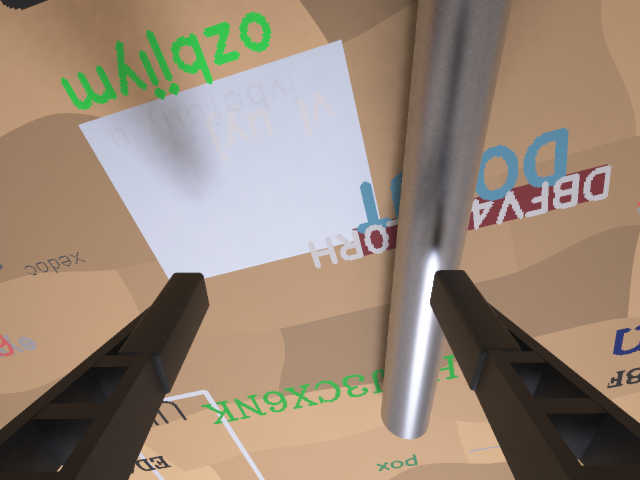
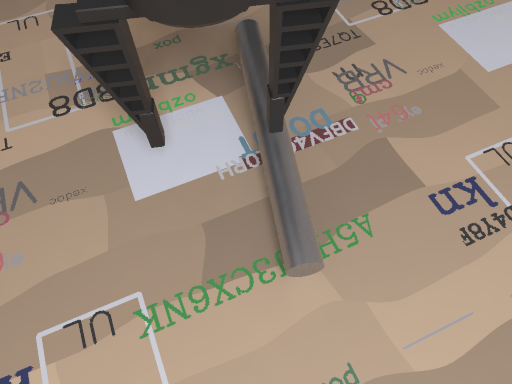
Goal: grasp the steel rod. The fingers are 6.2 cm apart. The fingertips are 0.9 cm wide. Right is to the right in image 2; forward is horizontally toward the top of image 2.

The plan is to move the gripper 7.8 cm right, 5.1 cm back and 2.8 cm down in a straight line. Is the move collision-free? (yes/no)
no
